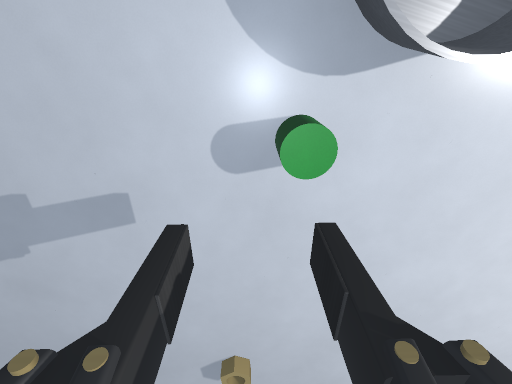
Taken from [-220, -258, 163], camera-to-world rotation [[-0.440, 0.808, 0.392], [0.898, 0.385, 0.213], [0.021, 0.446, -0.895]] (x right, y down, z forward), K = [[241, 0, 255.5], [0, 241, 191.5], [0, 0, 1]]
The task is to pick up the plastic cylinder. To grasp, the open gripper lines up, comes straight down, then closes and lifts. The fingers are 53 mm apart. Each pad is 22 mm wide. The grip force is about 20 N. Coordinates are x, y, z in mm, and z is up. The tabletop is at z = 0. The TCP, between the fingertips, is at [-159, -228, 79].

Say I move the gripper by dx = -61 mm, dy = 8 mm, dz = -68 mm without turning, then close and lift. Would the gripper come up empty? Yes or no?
Yes

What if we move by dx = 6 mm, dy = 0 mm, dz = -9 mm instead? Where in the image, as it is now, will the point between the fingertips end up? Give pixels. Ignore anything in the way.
[246, 242]

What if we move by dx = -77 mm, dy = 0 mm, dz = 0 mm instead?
[358, 66]

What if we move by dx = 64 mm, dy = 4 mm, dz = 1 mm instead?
[206, 334]
